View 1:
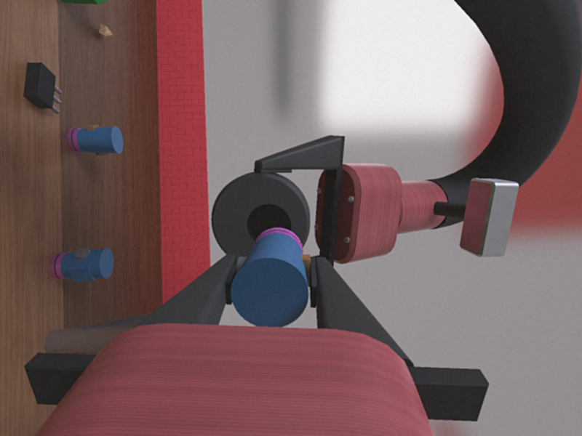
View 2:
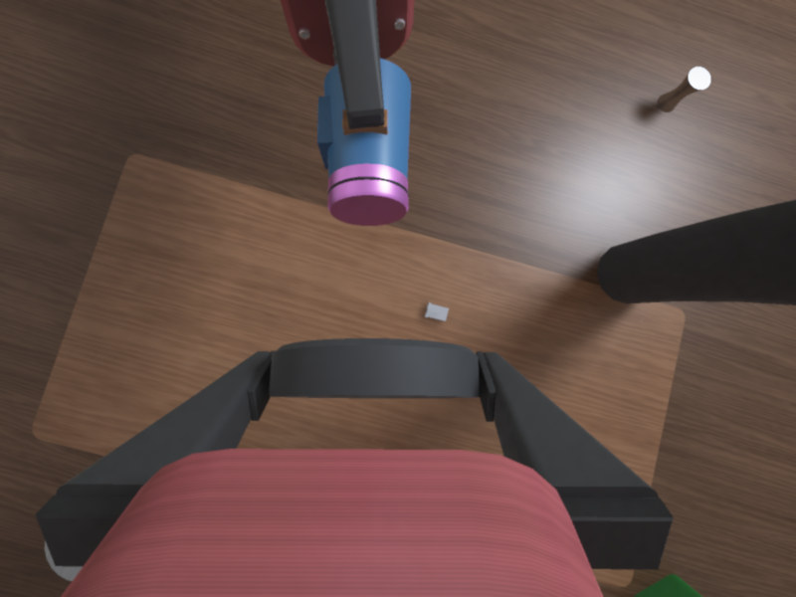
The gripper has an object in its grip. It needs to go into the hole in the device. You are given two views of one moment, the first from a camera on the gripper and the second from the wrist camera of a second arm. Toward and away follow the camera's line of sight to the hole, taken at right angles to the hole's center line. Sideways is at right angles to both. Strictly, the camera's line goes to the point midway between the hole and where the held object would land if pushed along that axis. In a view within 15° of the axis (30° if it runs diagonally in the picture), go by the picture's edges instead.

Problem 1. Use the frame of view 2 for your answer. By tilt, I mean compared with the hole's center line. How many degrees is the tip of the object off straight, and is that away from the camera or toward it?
2°, away from the camera
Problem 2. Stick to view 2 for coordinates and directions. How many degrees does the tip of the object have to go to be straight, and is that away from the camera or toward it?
2°, toward the camera
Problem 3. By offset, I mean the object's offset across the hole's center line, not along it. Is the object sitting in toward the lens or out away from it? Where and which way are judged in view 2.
in
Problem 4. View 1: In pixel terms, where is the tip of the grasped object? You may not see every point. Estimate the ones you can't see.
(278, 250)
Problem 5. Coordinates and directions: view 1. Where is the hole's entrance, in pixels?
(269, 225)
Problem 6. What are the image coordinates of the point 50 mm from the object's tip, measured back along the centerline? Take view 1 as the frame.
(269, 294)
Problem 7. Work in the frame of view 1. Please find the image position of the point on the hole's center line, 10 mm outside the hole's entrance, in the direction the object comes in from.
(267, 229)
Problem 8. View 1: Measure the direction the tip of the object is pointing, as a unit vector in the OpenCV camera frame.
[0.02, -0.24, 0.97]
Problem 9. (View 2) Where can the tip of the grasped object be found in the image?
(368, 211)
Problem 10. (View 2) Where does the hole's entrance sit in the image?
(371, 349)
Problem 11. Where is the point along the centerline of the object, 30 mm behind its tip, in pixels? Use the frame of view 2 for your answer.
(368, 136)
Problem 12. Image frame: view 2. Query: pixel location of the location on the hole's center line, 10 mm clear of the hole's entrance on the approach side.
(372, 321)
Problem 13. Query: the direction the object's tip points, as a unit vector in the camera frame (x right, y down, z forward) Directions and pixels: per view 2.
[0.02, 0.97, -0.23]
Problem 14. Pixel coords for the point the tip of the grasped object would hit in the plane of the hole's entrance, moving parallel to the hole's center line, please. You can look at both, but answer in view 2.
(364, 345)
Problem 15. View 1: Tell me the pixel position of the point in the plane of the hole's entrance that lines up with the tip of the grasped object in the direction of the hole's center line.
(284, 228)
